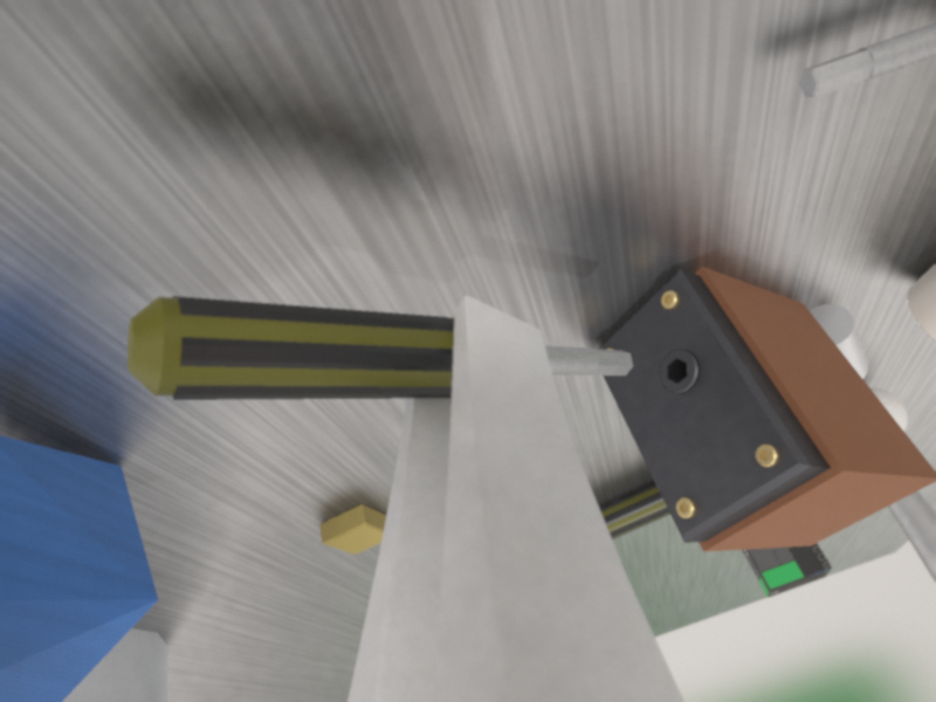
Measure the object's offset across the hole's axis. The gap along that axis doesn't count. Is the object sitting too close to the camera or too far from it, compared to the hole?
Too close

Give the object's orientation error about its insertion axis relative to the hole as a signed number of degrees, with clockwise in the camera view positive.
-8°

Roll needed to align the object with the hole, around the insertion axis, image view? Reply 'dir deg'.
cw 8

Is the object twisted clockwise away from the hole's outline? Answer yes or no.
No

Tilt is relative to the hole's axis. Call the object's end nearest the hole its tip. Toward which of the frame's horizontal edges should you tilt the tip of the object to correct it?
Toward the bottom edge

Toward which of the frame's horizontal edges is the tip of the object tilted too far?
Toward the top edge
